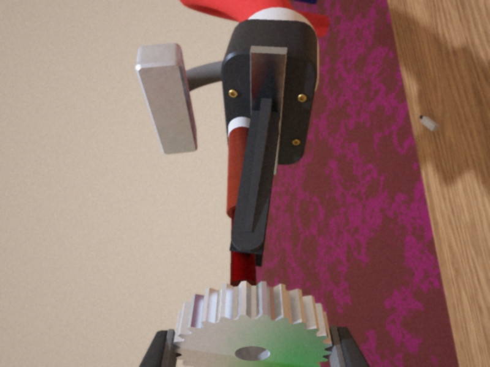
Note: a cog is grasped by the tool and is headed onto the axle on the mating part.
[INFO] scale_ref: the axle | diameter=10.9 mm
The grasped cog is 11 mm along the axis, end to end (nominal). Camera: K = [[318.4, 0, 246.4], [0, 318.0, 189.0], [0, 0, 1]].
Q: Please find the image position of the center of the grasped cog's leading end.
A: (252, 322)
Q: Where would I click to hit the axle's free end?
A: (243, 284)
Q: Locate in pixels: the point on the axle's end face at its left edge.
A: (230, 284)
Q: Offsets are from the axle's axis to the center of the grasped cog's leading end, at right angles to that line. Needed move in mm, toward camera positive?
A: -6 mm
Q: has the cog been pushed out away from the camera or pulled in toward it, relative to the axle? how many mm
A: pulled in toward the camera, 6 mm
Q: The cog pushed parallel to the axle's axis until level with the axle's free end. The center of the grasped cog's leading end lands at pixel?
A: (251, 278)
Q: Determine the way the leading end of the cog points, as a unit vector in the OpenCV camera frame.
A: [0.01, -0.65, 0.76]
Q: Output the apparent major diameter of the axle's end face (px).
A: 26 px
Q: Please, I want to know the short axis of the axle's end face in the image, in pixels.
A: 10 px
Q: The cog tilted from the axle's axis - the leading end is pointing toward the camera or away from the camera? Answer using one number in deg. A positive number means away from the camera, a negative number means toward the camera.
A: 11
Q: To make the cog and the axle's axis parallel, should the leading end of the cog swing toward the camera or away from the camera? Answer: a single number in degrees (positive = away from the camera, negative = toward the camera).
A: -11
